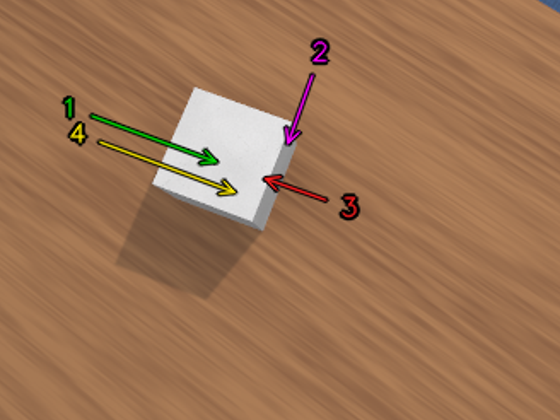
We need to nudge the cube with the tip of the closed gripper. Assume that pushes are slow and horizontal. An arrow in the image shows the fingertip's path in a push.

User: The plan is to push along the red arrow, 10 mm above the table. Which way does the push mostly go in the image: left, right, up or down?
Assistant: left

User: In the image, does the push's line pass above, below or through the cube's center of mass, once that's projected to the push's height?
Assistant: Through it

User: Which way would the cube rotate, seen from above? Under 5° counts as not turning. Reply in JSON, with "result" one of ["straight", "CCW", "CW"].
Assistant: {"result": "straight"}
